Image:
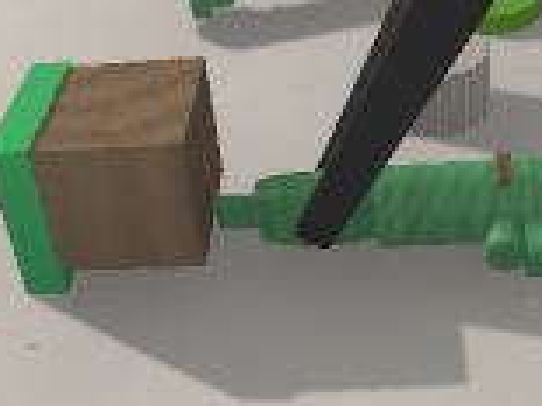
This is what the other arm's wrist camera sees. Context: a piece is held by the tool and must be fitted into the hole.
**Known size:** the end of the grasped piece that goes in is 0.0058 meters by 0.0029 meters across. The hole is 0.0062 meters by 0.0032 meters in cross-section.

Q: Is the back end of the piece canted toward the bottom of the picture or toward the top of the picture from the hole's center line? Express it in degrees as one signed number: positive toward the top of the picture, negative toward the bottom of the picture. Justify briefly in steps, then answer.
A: Tip at [218, 212]
50 mm back along its center line: [498, 200]
If it were straight, that would be at [497, 195]
The difference has a component of 5.6 px toward the bottom of the picture
At about 5.65 px/mm, that's 5.6 / 5.65 = 1.0 mm
Its back end leans asin(1.0 / 50) = 1° that way, so its tip points toward the top of the picture
Final answer: -1
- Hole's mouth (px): [206, 167]
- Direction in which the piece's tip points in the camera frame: [-0.99, 0.05, 0.13]
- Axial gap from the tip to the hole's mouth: 1.7 mm
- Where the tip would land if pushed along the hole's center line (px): [208, 212]
